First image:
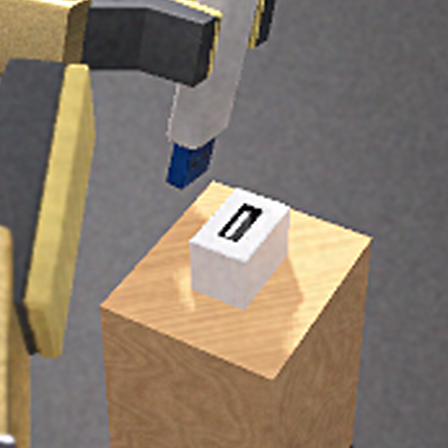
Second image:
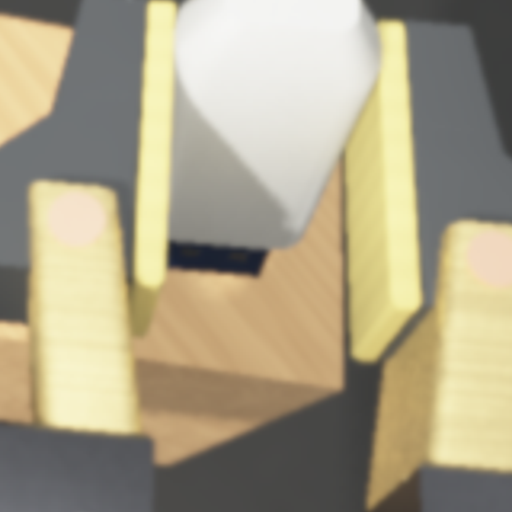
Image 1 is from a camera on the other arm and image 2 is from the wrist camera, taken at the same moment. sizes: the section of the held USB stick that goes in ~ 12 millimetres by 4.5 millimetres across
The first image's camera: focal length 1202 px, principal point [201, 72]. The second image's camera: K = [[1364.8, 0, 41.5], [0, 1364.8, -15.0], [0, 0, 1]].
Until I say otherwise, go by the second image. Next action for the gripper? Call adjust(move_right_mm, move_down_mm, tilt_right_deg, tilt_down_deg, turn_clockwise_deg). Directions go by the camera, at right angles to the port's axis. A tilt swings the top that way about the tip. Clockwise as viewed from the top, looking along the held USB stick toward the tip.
adjust(2.1, -14.2, 11, 8, 0)
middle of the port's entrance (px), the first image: [240, 222]
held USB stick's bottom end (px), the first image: [187, 176]
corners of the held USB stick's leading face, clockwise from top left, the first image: [165, 182], [191, 162], [208, 170], [182, 190]
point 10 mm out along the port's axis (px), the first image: [241, 188]
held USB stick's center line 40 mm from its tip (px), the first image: [223, 19]
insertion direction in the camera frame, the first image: [0.01, 0.83, 0.56]
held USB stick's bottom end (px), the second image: [207, 256]
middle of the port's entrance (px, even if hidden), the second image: [198, 160]
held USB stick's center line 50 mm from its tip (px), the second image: [286, 17]
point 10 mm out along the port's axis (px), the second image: [225, 132]
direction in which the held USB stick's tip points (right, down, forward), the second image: [-0.03, 0.57, 0.82]
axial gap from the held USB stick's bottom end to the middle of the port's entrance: 7.2 mm
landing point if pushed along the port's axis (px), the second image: [187, 271]
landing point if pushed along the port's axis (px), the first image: [187, 200]
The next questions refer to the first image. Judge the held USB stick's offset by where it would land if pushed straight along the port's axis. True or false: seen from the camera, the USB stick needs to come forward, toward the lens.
True
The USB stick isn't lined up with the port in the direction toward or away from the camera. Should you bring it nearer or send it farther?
Nearer
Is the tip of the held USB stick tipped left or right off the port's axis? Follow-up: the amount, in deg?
left, 12°
